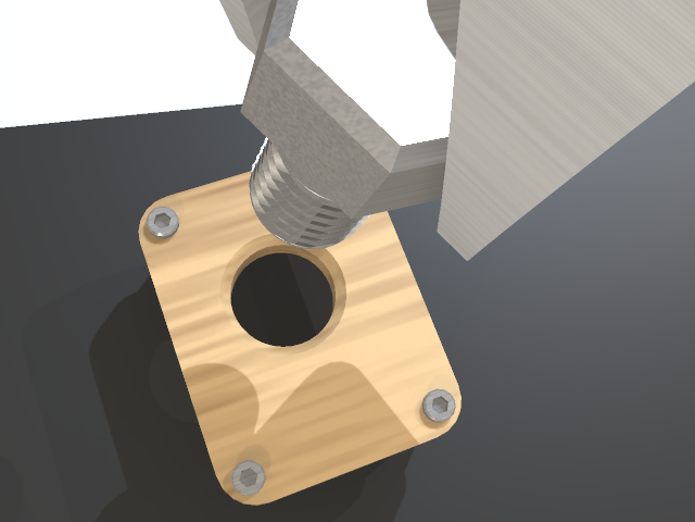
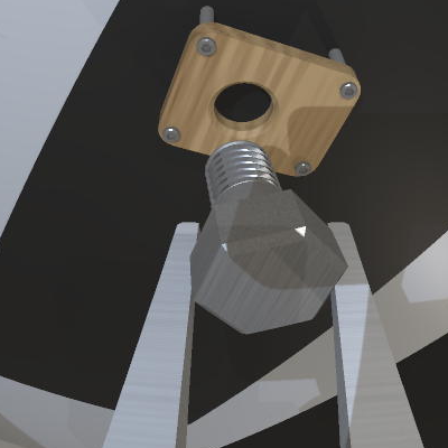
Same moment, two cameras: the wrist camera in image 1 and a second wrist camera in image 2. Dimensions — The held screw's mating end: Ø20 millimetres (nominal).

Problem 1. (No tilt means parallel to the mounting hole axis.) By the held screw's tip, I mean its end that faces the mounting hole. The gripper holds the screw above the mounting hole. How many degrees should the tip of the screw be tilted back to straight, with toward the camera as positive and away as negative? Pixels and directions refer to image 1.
-2°
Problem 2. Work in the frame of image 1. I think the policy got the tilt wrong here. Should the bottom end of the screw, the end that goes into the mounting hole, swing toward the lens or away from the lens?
away
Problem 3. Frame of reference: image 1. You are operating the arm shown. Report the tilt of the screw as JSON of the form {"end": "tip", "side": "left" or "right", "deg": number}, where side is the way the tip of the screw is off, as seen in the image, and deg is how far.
{"end": "tip", "side": "left", "deg": 10}
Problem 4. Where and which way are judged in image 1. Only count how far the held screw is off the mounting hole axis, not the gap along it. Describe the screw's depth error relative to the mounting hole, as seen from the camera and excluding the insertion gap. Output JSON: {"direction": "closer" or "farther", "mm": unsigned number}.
{"direction": "farther", "mm": 7.1}
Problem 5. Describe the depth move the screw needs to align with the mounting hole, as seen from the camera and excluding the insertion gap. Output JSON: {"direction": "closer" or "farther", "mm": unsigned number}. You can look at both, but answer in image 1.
{"direction": "closer", "mm": 7.1}
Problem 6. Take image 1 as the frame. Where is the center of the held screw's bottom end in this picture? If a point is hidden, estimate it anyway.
[307, 194]
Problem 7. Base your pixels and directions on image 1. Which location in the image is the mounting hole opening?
[283, 292]
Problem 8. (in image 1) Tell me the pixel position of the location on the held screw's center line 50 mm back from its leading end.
[420, 25]
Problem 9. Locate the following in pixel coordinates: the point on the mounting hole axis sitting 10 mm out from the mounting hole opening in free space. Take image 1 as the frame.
[286, 278]
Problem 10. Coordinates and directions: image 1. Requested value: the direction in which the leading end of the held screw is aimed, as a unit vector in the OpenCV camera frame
[-0.29, 0.30, 0.91]
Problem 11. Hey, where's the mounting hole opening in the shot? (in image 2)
[243, 111]
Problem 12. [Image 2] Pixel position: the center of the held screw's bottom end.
[237, 166]
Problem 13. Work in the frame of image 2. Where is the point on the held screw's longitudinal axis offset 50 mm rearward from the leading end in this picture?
[272, 287]
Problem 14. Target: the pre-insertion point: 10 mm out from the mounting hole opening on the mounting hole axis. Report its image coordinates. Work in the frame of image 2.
[245, 128]
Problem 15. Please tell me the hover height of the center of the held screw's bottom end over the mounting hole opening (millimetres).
36.2 mm
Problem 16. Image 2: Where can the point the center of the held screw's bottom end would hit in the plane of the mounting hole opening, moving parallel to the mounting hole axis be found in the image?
[233, 97]
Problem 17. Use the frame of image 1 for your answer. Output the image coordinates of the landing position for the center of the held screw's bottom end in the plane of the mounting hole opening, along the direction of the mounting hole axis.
[294, 260]
